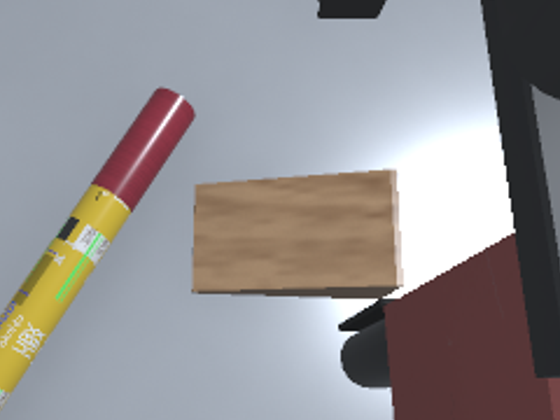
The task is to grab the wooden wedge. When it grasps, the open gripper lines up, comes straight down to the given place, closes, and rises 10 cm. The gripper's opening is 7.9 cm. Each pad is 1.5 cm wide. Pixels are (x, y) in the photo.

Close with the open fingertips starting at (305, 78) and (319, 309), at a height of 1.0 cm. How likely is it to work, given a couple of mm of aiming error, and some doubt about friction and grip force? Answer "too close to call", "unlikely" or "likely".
likely
